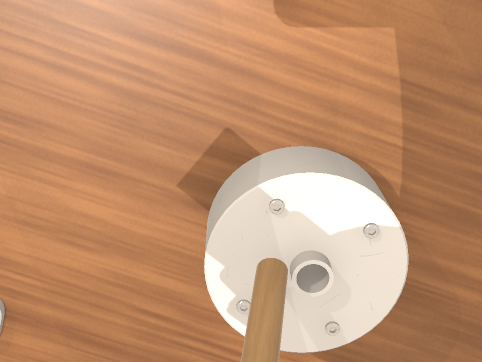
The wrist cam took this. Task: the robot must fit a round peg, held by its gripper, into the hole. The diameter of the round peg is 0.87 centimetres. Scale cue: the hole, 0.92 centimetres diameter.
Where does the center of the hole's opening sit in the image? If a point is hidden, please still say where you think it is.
(312, 278)
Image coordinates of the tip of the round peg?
(272, 270)
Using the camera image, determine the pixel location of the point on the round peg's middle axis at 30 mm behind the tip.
(261, 347)
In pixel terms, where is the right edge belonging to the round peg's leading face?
(287, 269)
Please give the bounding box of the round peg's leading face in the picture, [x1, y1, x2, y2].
[256, 257, 287, 282]
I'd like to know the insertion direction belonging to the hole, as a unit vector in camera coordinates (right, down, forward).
[0.05, -0.38, 0.92]
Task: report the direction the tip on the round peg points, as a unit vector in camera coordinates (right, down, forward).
[0.19, -0.53, 0.82]
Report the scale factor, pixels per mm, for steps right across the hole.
3.6
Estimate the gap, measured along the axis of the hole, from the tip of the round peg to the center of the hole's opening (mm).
3 mm
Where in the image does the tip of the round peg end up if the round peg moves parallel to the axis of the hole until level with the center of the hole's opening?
(271, 265)
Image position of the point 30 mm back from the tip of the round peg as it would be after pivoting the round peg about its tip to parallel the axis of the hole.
(280, 330)
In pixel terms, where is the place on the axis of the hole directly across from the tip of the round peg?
(314, 284)
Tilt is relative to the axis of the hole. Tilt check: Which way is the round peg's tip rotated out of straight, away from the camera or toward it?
The tip is rotated 8° toward the camera.
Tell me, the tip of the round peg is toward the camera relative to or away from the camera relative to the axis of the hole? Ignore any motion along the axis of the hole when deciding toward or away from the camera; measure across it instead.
toward
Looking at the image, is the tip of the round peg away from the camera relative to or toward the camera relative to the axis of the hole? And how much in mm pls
toward, 6 mm
